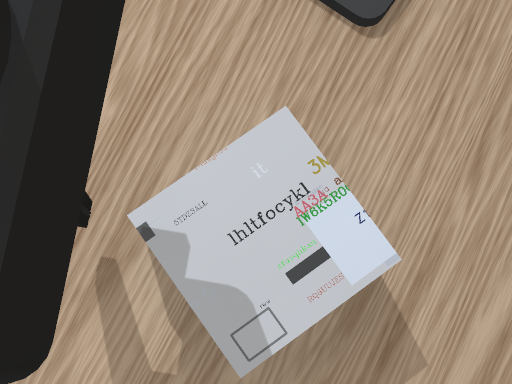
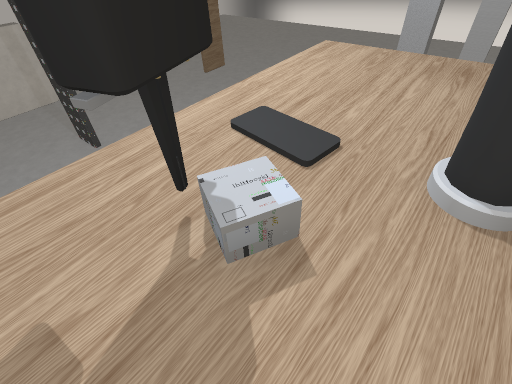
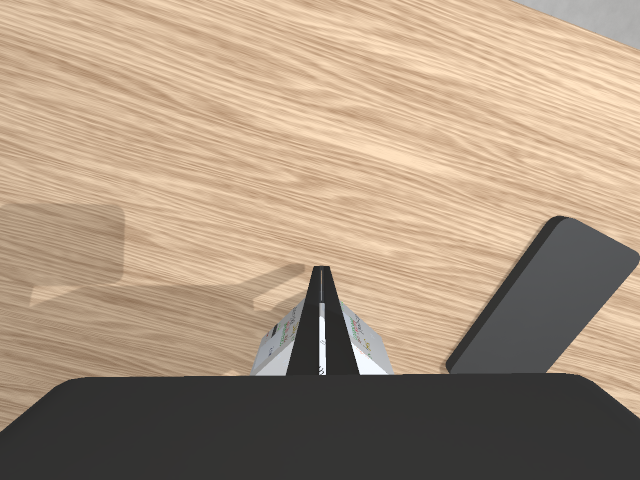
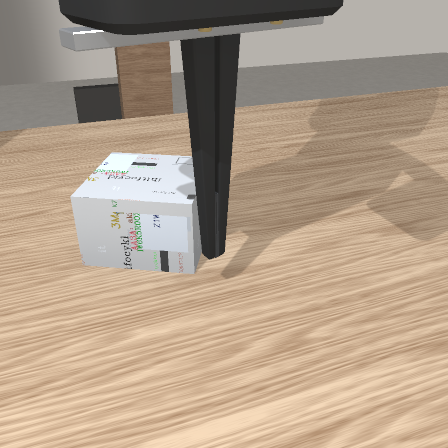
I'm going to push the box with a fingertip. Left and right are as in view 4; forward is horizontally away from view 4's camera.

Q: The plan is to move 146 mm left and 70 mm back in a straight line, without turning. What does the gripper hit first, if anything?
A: Nothing
